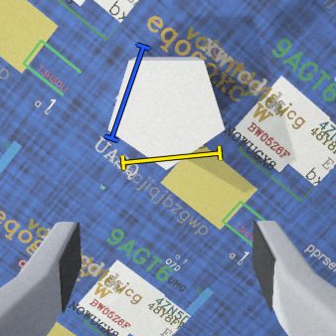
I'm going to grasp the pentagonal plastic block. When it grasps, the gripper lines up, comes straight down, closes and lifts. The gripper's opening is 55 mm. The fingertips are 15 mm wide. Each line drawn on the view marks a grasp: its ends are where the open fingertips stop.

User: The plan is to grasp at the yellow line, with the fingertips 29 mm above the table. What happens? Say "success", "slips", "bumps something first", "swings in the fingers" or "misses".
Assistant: slips
